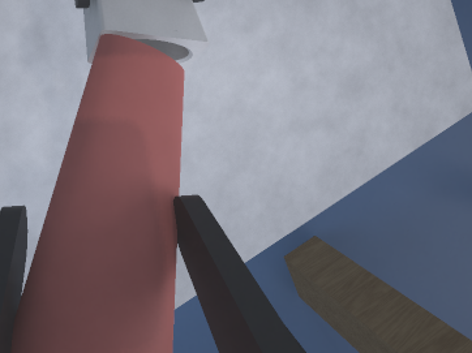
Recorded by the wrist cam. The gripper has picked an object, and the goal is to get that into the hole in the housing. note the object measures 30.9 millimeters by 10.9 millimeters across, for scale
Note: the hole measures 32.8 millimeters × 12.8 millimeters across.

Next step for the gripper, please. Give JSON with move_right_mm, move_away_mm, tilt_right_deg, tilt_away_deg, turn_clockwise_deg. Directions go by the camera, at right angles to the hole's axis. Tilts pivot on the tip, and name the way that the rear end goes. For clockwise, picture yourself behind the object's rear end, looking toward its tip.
{"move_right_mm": 1.7, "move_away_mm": 6.1, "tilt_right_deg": 16, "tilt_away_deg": 9, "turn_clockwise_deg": -7}
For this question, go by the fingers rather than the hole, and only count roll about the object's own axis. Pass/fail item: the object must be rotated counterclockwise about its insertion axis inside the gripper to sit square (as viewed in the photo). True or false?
True
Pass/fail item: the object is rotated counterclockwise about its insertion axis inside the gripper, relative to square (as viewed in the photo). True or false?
False
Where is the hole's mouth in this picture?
(147, 53)
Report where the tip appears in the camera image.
(142, 55)
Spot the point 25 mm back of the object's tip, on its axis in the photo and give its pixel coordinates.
(131, 123)
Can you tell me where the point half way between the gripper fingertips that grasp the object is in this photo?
(100, 212)
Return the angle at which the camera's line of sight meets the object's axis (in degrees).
49
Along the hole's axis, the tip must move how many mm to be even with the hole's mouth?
5 mm
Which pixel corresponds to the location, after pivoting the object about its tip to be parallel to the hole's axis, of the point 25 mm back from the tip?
(158, 128)
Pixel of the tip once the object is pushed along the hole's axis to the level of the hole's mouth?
(139, 43)
